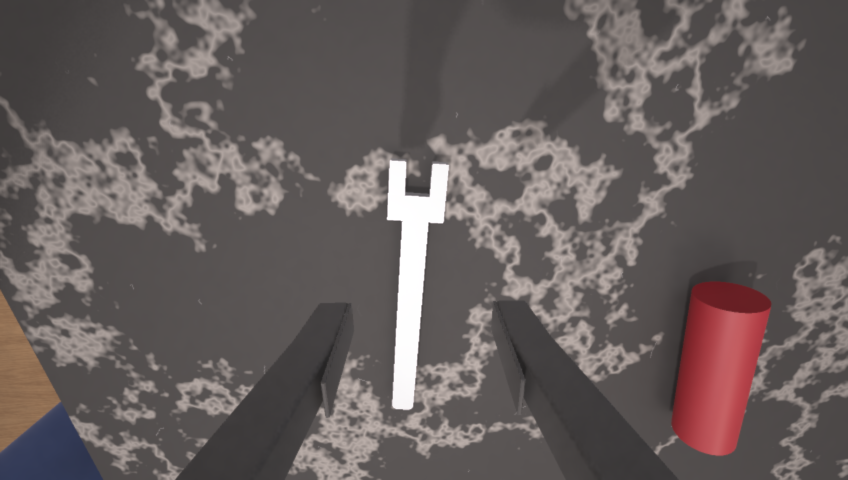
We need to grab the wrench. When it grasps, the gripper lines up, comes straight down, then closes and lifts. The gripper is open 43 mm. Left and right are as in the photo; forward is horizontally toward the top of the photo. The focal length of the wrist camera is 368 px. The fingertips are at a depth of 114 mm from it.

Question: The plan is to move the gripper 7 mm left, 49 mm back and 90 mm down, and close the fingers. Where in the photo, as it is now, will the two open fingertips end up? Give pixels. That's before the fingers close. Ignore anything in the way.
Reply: (372, 303) and (445, 302)

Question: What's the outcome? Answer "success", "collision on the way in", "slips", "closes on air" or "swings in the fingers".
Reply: success
